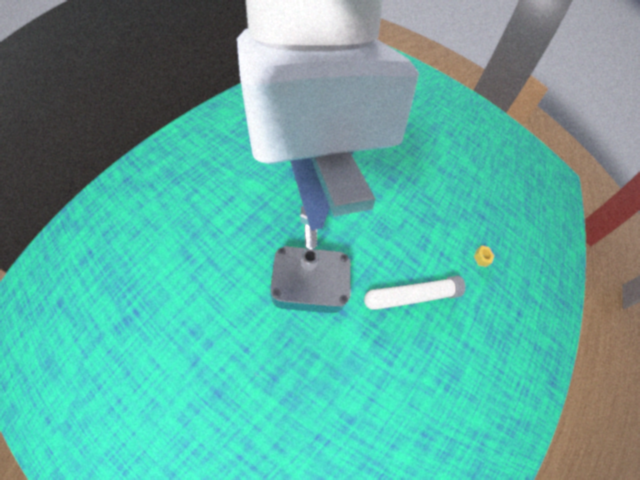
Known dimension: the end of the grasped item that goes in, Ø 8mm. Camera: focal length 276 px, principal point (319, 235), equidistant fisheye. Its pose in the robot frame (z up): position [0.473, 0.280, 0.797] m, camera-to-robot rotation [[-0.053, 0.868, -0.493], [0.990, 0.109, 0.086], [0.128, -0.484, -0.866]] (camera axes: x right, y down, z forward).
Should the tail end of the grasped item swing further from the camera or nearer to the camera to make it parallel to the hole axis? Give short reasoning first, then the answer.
Tip at (311, 244)
10 mm back along its center line: (311, 235)
If it were straight, that would be at (312, 237)
The difference has a component of 1.1 px further from the camera
At about 1.3 px/mm, that's 1.1 / 1.3 = 0.8 mm
Its tail end leans asin(0.8 / 10) = 5° that way, so its tip points nearer to the camera
Answer: Nearer

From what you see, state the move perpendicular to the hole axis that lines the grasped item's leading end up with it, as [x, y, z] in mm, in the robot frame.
[2.2, 1.3, 0.0]

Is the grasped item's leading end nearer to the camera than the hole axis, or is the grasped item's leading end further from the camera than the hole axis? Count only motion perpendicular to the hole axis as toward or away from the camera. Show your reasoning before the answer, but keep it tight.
Tip at (311, 244), hole at (310, 256)
Gap along the axis ≈ 14.8 mm
Pushed straight in, it lands at (309, 253)
Its miss has a component of 2.4 px further from the camera
Scale that way ≈ 1.21 px/mm
Offset = 2.4 / 1.21 = 2.0 mm
Answer: Further

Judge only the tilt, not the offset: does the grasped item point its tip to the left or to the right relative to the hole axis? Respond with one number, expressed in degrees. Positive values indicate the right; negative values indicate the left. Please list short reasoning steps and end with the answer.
Tip at (311, 244)
10 mm back along its center line: (311, 235)
If it were straight, that would be at (312, 237)
The difference has a component of 1.8 px to the left
At about 1.49 px/mm, that's 1.8 / 1.49 = 1.2 mm
Its tail end leans asin(1.2 / 10) = 7° that way, so its tip points to the right
Answer: 7

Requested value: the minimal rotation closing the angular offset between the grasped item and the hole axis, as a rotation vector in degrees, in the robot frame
[-6, 6, 0]

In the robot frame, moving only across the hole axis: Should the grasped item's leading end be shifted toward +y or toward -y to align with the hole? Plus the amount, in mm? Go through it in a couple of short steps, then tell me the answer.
Move to the right ≈ 1.6 mm, along [0.13, 0.99, 0.00]
Move further from the camera ≈ -2.0 mm, along [-0.99, 0.13, 0.00]
y: 1.6 × 0.99 + -2.0 × 0.13 = 1.3 mm
Answer: +y, 1.3 mm

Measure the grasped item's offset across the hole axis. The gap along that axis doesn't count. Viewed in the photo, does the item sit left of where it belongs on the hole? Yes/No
Yes

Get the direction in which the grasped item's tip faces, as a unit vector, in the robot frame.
[0.10, 0.11, -0.99]

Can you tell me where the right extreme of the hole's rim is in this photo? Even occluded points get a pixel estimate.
(316, 257)

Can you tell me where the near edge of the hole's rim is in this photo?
(309, 261)

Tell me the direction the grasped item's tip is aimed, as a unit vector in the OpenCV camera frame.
[-0.02, 0.58, 0.82]
